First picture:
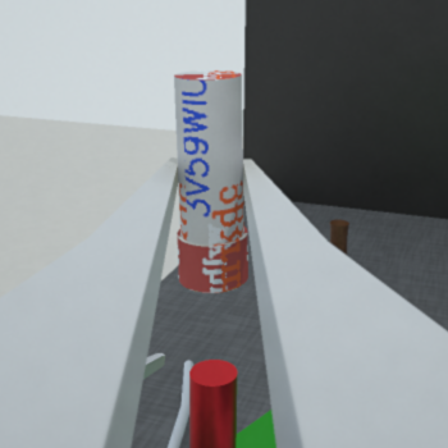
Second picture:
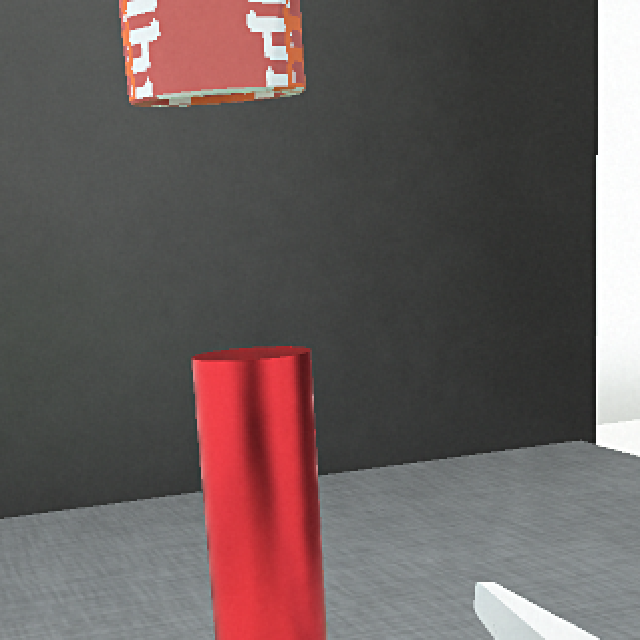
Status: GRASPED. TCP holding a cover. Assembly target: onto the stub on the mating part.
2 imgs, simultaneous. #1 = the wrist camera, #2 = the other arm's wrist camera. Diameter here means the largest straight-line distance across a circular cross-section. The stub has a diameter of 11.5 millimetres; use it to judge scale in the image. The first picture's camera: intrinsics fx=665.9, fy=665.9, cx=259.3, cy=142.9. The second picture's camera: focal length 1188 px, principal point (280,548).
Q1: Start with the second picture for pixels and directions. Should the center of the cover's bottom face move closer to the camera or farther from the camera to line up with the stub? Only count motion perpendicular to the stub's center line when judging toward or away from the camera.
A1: closer
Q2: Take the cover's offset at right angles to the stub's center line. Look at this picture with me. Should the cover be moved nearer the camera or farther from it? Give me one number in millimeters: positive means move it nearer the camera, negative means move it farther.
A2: +2 mm
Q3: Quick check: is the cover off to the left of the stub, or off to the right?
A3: It's off to the left.
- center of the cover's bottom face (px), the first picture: (213,277)
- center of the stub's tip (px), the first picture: (213,372)
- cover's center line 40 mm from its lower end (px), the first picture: (208,110)
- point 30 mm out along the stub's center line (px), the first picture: (214,254)
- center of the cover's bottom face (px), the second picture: (217,98)
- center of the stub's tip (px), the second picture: (251,353)
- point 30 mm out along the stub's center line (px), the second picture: (227,16)
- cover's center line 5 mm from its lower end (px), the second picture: (212,39)
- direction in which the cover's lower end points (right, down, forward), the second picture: [0.07, 0.95, 0.30]
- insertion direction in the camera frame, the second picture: [0.06, 0.96, 0.26]
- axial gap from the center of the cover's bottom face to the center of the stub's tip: 23 mm
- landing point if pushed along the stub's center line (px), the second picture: (236,352)
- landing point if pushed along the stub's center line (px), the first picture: (213,367)
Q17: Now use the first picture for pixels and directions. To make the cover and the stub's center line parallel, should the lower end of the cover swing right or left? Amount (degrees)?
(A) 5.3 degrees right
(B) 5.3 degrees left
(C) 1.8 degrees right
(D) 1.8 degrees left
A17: D
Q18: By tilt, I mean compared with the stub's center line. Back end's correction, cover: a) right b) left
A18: a
